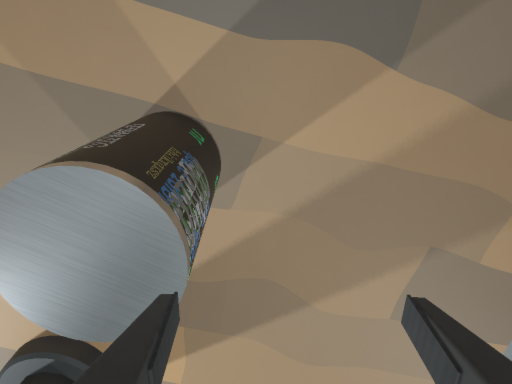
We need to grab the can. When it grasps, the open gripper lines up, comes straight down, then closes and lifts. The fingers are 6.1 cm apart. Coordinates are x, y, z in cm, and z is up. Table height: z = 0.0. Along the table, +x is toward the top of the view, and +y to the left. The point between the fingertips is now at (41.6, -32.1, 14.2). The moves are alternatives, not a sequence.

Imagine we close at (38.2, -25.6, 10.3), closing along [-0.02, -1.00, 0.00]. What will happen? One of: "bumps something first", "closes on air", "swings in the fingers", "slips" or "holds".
slips

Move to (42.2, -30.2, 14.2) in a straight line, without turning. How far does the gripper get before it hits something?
All the way

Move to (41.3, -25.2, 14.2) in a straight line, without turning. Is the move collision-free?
Yes
